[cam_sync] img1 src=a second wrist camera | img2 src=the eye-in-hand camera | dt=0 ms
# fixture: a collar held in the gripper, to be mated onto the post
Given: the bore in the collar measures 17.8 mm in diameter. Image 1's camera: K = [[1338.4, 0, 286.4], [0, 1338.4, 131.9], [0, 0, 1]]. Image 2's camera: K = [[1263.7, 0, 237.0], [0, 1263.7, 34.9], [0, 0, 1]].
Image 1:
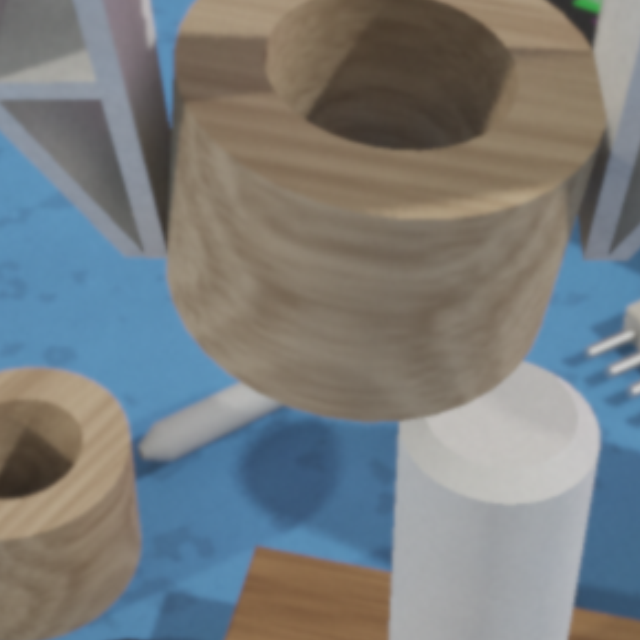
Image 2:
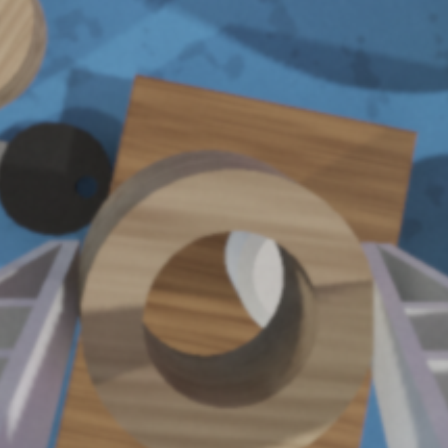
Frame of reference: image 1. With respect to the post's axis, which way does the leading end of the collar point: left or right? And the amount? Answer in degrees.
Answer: 7° left

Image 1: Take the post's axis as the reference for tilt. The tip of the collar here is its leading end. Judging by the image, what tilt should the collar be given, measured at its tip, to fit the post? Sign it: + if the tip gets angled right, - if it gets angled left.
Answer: 7°

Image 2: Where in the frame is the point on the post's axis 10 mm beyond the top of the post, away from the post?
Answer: (310, 280)

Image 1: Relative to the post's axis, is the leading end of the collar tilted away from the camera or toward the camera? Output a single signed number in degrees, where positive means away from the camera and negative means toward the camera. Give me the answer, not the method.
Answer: 7

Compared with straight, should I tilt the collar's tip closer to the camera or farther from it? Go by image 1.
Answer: Closer to the camera.

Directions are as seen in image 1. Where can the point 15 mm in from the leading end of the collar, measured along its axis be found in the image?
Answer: (380, 127)

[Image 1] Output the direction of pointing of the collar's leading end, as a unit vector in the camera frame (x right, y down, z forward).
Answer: [-0.08, 0.75, 0.66]

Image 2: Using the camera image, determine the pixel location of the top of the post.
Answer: (303, 275)

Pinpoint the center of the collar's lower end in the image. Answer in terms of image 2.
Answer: (207, 278)

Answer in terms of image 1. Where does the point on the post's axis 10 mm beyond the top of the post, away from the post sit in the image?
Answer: (509, 320)

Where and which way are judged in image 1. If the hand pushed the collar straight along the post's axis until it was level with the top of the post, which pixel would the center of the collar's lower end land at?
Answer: (353, 401)

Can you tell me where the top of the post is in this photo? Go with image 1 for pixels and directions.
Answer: (500, 409)

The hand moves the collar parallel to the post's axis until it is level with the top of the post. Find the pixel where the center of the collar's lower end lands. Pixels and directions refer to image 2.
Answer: (206, 271)

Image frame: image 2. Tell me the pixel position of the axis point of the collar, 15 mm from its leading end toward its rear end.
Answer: (224, 307)

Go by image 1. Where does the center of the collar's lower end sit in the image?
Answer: (355, 268)

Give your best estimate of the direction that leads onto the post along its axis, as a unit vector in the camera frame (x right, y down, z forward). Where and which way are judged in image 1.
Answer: [0.01, 0.83, 0.55]

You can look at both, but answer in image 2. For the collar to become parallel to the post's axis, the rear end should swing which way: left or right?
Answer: Left
